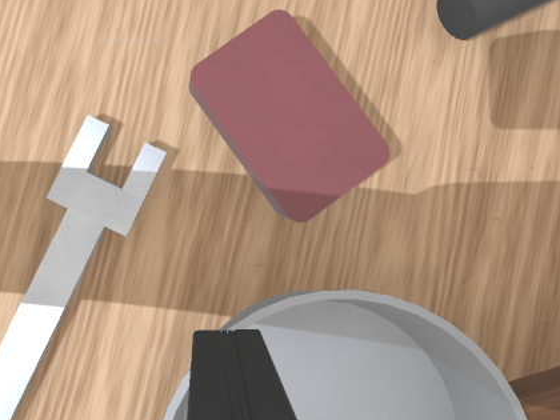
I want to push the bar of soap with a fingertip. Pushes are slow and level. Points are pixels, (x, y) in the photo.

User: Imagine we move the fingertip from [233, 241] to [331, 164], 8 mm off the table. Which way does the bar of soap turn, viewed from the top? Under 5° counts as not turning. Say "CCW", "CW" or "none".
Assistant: CCW

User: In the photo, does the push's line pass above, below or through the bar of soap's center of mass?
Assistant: Below it

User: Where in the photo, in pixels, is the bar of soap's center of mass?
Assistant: [283, 117]

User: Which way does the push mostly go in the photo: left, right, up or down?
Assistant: right
